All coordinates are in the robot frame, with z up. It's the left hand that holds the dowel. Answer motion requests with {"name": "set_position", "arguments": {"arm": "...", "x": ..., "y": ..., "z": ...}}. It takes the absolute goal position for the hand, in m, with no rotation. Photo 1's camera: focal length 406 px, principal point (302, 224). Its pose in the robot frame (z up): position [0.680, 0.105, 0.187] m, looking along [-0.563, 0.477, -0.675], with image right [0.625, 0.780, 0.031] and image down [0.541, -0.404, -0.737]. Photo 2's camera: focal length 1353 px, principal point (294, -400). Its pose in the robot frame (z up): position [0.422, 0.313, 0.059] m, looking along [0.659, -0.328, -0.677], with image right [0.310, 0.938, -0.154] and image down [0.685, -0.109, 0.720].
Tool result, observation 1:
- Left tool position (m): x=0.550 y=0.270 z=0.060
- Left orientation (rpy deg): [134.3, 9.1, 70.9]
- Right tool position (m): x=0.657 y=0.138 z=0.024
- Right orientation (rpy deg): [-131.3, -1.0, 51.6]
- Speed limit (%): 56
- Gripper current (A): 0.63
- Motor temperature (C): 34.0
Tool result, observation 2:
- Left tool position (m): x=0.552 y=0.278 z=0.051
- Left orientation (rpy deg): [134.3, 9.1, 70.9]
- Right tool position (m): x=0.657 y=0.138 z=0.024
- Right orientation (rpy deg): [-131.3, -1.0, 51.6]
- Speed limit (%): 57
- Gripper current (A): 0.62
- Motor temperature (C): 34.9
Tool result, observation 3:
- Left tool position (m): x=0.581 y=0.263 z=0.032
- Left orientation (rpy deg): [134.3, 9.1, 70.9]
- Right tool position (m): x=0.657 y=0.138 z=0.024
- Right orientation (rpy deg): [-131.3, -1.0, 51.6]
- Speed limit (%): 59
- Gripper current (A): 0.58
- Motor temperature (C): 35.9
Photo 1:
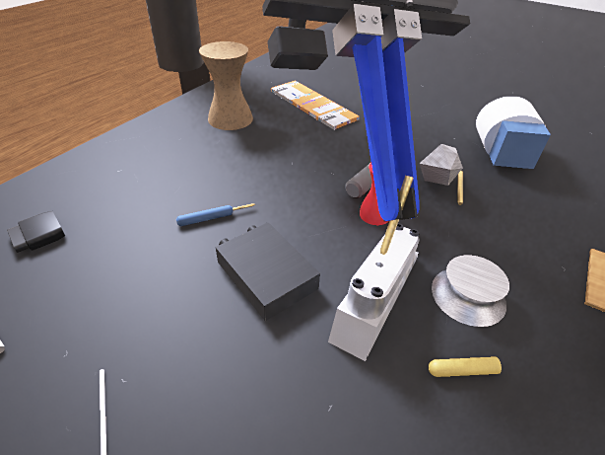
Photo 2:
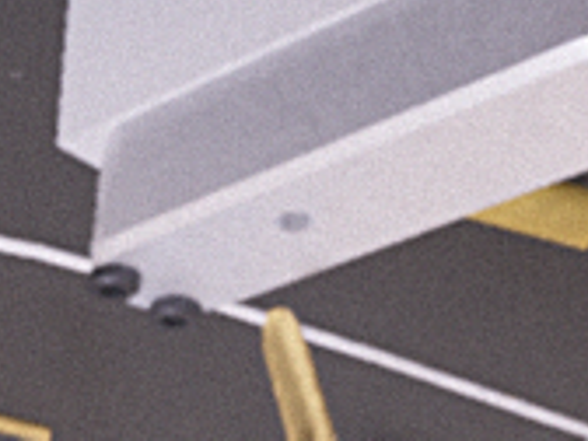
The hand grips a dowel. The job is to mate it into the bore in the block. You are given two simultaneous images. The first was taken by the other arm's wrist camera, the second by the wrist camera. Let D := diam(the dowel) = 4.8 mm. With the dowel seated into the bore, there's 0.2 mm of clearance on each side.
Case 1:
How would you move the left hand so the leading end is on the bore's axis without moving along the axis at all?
{"name": "set_position", "arguments": {"arm": "left", "x": 0.579, "y": 0.266, "z": 0.031}}
